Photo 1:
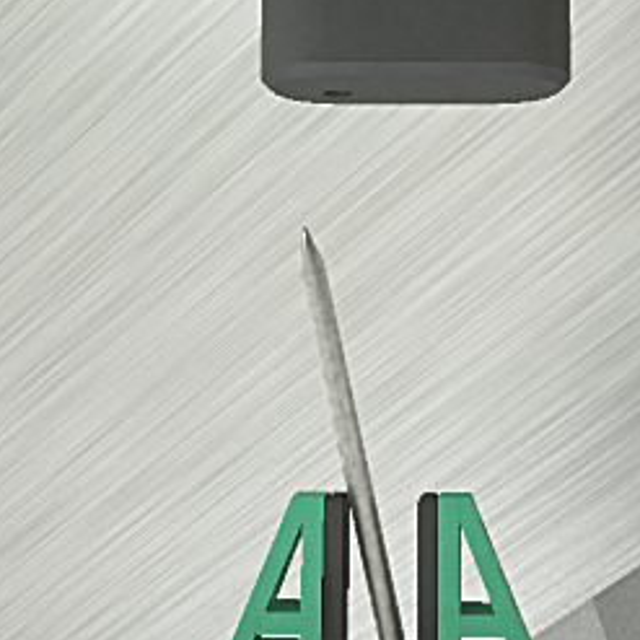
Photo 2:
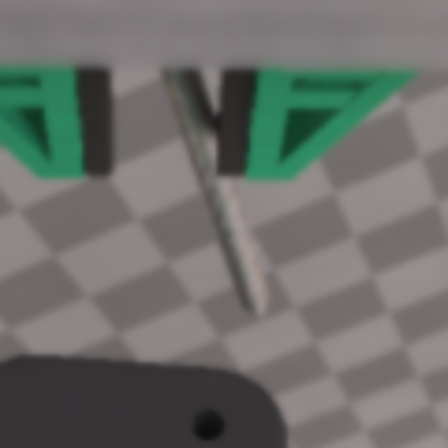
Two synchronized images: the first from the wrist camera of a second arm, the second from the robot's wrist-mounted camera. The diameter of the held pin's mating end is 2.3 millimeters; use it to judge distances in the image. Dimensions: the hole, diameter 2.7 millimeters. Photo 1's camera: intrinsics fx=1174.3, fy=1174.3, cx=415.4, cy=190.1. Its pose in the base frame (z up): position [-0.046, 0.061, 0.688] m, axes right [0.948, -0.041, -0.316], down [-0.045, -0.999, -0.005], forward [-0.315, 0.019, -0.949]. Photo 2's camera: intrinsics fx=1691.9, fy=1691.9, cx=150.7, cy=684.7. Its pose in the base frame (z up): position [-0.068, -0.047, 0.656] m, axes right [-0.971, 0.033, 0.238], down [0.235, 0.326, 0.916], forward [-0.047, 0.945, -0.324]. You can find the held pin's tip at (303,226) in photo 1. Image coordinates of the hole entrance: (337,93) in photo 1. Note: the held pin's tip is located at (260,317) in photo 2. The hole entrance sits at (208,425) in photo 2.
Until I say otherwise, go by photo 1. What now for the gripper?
Tilt the held pin's tail end 13° left and 2° towards the camera, pivoting on its tip. Move the held pin 2.7 mm right and 4.6 mm towards the camera. Then push it straight in.
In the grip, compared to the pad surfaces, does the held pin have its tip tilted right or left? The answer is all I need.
left
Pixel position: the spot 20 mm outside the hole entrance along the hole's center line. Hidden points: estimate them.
(334,328)
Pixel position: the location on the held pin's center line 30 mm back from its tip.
(376,566)
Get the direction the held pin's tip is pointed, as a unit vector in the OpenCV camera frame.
[-0.22, -0.97, 0.08]
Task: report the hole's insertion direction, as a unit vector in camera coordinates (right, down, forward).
[0.00, -0.99, 0.14]
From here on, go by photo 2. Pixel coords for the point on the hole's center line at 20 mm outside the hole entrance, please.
(217,319)
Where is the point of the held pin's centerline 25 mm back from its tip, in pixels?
(195,116)
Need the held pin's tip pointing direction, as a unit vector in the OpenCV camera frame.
[0.21, 0.27, 0.94]
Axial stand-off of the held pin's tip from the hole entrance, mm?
11.0 mm
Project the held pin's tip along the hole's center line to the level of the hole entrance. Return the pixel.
(251,375)
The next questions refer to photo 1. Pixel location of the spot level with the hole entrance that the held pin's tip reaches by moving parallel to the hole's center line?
(305,104)
